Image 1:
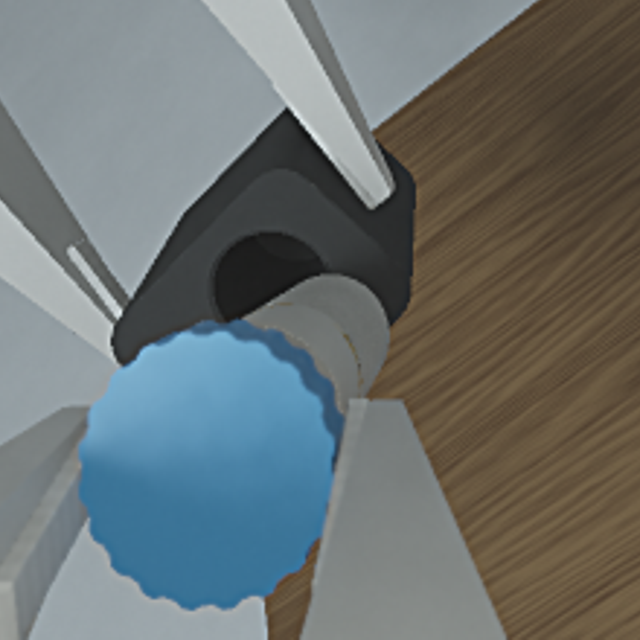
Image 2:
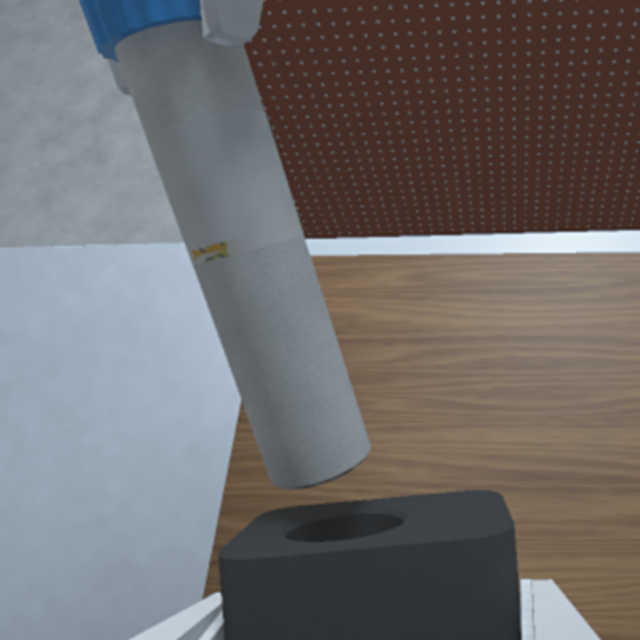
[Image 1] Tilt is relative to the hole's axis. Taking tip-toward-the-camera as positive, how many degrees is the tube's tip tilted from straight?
-16 degrees
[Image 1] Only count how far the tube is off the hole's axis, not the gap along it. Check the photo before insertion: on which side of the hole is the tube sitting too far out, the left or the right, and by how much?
The right, 11.7 mm
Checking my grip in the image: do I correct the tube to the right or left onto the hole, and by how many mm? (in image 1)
Left, 11.7 mm
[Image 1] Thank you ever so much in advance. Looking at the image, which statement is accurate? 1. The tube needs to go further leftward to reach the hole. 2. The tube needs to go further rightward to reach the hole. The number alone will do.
1
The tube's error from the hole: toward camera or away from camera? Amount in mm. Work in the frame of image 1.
Away from camera, 0.7 mm.
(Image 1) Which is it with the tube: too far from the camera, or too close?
Too far from the camera, 0.7 mm.
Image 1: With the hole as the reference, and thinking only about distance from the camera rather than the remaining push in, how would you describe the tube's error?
Further from the camera than the target
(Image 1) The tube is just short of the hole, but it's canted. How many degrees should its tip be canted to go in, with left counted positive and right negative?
+7°
